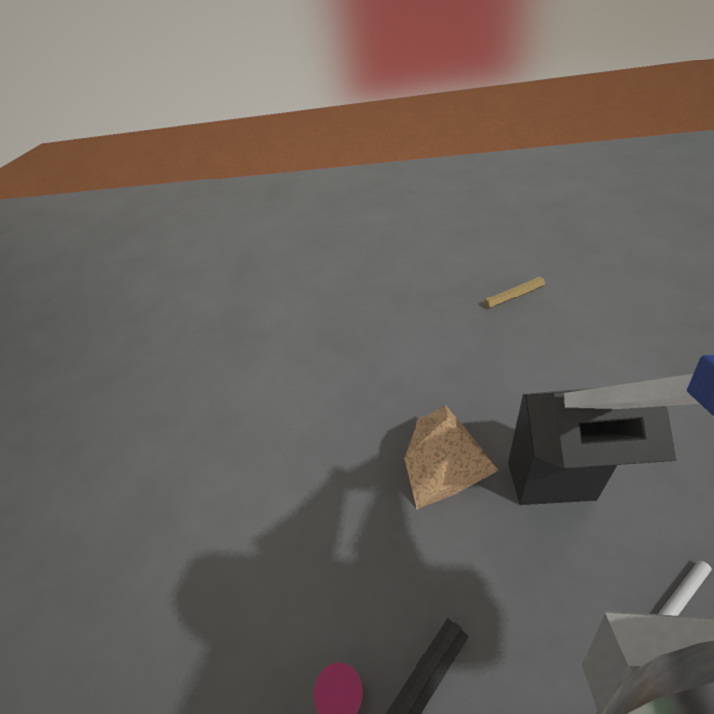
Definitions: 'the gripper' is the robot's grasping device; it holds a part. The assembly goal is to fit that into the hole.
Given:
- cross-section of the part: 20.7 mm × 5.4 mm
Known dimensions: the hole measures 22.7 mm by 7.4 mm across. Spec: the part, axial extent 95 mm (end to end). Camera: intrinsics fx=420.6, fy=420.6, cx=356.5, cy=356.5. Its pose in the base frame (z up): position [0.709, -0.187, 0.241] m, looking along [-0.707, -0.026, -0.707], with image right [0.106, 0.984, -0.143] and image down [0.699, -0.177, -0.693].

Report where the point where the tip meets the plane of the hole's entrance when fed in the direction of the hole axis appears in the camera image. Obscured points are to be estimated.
(587, 400)
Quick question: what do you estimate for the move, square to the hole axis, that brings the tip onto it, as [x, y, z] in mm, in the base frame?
[10.5, 6.2, -7.6]
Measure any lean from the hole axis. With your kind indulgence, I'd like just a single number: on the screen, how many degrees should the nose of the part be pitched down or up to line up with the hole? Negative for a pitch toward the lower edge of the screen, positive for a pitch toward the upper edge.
+4°
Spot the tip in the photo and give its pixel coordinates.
(590, 400)
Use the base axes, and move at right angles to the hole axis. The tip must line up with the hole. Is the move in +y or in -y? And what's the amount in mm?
+y, 6.2 mm
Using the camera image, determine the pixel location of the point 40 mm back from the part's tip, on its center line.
(670, 392)
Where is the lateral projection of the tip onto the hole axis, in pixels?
(615, 431)
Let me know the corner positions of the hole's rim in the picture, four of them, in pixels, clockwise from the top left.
(579, 423), (641, 418), (644, 438), (582, 442)
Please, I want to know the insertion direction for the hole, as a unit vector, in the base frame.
[-0.61, 0.07, -0.79]
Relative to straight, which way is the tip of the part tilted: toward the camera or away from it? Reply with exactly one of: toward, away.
toward
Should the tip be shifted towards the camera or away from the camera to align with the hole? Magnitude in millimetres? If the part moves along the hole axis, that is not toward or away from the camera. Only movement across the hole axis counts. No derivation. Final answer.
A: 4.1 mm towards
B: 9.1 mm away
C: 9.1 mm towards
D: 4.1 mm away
B
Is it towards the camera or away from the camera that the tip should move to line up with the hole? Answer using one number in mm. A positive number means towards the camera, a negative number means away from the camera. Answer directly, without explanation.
-9.1
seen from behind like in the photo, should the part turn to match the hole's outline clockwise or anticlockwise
anticlockwise
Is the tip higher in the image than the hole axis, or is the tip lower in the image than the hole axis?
higher
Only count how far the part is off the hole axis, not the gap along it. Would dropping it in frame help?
Yes
